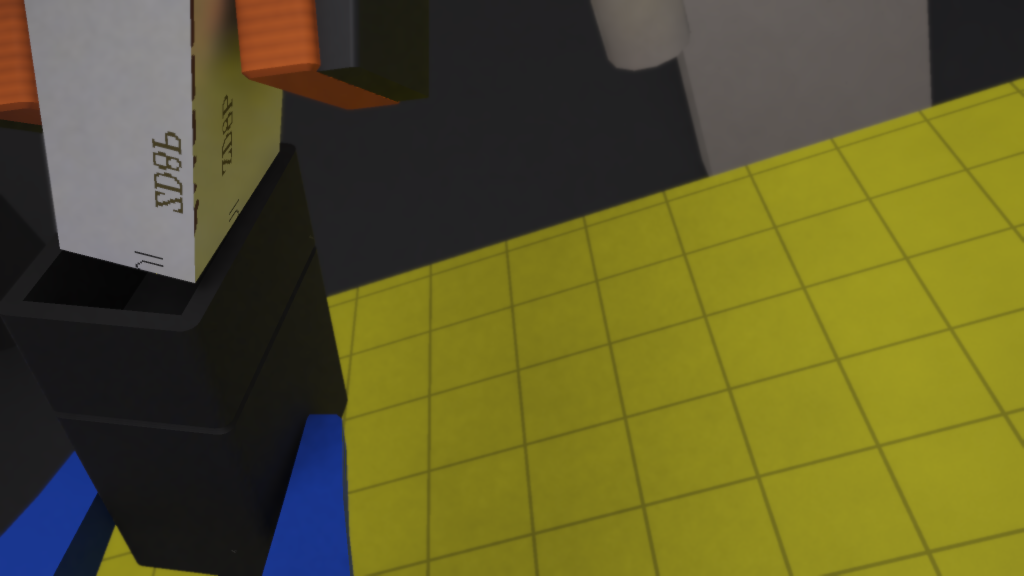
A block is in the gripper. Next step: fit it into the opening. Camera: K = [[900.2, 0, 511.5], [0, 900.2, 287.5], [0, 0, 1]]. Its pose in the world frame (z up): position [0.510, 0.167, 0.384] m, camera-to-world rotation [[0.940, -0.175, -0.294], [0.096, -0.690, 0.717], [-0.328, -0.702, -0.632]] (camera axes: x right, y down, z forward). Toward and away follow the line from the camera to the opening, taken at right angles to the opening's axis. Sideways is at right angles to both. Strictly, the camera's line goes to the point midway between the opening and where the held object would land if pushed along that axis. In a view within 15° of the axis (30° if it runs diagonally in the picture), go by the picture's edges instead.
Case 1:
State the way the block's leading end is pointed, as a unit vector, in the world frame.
[-0.52, -0.07, -0.85]
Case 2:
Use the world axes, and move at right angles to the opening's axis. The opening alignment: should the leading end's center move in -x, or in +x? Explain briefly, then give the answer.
Move right ≈ -2.5 mm, along [0.81, 0.52, -0.28]
Move away from the camera ≈ 0.3 mm, along [-0.50, 0.85, 0.15]
x: -2.5 × 0.81 + 0.3 × -0.5 = -2.2 mm
Answer: -x
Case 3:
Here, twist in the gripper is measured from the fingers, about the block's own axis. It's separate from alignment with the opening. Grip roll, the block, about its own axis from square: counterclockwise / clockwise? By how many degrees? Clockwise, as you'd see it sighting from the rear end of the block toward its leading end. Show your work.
Across its leading end, its midline runs from x=124, y=184 to x=236, y=213
Square in the fingers, that would run from x=125, y=183 to x=236, y=213
So it's rolled about 1° counterclockwise
Answer: 1° counterclockwise
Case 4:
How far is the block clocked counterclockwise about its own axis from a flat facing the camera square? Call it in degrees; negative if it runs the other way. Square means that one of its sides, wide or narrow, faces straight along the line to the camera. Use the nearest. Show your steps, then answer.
Across its leading end, its midline runs from x=124, y=184 to x=236, y=213
Square to the camera, that would run from x=118, y=198 to x=240, y=199
So it's rolled about 24° clockwise
Answer: -24
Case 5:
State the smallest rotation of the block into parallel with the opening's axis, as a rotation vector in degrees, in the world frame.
[2, -13, 0]
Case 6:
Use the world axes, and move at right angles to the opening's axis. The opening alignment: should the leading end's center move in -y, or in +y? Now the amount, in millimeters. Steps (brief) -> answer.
Move right ≈ -2.5 mm, along [0.81, 0.52, -0.28]
Move away from the camera ≈ 0.3 mm, along [-0.50, 0.85, 0.15]
y: -2.5 × 0.52 + 0.3 × 0.85 = -1.0 mm
Answer: 1.0 mm -y
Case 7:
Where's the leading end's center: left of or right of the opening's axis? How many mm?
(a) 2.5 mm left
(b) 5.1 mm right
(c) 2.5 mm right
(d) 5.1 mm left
c
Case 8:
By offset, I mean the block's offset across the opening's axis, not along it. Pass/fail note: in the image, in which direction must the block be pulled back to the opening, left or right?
Left
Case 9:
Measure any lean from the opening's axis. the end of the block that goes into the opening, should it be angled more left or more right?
right
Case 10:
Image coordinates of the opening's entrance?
x=161, y=219
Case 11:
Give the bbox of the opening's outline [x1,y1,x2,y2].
[22, 143, 276, 315]
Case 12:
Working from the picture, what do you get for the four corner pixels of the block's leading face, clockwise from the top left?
x=171, y=129, x=273, y=155, x=192, y=282, x=68, y=251
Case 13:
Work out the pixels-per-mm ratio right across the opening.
10.0
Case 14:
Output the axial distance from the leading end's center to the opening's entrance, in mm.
2.1
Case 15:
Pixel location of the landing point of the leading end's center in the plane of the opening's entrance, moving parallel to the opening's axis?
x=185, y=214
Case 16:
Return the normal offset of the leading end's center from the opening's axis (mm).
2.5
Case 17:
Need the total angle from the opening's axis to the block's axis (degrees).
13
